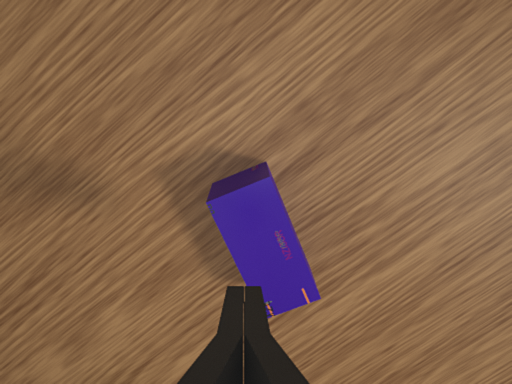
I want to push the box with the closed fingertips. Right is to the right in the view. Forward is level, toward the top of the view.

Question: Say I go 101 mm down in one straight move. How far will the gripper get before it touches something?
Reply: About 58 mm
